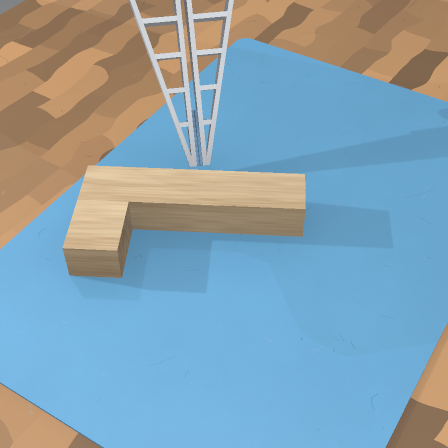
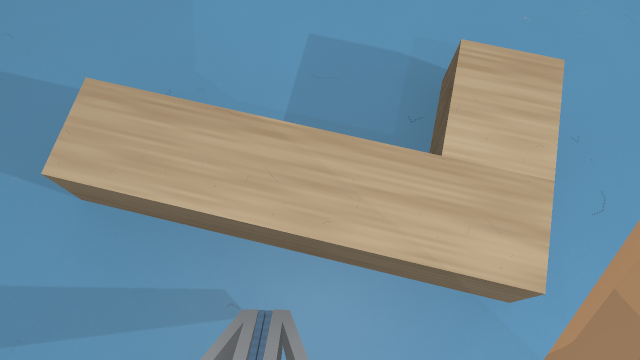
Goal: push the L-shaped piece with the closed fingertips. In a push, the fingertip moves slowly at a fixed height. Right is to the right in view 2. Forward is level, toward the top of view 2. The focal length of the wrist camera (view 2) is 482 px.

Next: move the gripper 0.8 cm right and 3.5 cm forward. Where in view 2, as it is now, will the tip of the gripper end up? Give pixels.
[302, 175]

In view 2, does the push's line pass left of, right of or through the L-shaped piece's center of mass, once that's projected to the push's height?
Left of it

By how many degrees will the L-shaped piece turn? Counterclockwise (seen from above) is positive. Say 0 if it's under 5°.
-11
